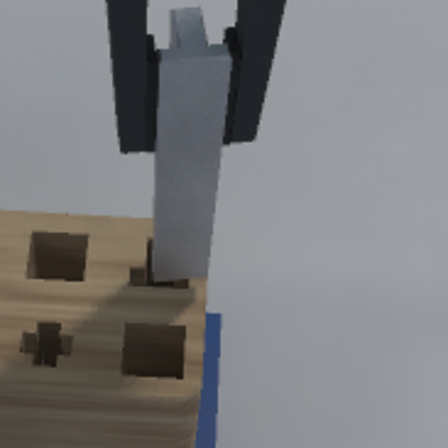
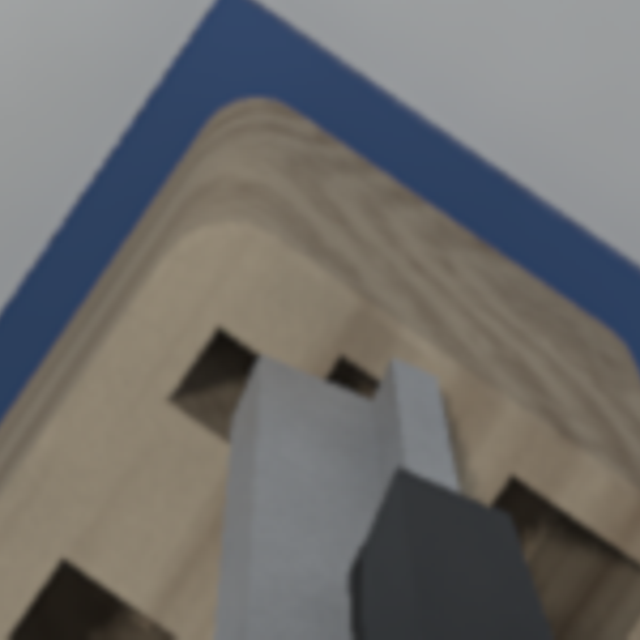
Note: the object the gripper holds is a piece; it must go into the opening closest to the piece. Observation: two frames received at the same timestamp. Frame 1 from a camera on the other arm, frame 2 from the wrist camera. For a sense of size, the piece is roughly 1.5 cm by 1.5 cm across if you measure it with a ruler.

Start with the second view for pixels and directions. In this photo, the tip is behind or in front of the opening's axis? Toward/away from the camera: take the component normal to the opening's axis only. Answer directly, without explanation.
In front
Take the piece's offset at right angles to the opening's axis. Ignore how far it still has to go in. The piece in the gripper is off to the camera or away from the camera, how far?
To the camera, 3 mm.
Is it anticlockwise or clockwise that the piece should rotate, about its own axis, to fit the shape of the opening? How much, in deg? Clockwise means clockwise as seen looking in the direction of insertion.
11 degrees clockwise
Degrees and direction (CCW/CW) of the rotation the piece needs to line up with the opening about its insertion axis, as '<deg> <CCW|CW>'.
11 CW
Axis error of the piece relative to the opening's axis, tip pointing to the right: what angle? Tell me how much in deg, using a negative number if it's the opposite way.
-1
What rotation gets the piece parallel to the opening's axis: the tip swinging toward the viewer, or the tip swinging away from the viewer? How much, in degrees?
1 degree away
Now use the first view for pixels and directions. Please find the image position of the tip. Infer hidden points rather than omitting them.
(177, 258)
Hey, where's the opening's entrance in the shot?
(160, 262)
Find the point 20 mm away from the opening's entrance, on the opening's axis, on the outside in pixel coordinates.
(161, 216)
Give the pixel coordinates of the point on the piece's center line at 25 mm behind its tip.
(180, 200)
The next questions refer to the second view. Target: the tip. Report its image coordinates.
(324, 417)
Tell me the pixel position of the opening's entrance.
(269, 417)
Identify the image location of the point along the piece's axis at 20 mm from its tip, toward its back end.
(328, 510)
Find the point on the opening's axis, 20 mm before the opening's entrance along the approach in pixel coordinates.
(260, 503)
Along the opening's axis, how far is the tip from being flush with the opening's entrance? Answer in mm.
6 mm
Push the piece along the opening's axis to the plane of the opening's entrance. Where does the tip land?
(325, 393)
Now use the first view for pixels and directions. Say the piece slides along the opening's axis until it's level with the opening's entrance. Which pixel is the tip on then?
(176, 271)
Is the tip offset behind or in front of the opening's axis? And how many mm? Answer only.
3 mm in front
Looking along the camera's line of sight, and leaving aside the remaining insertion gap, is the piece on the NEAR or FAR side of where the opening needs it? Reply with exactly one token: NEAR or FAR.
NEAR
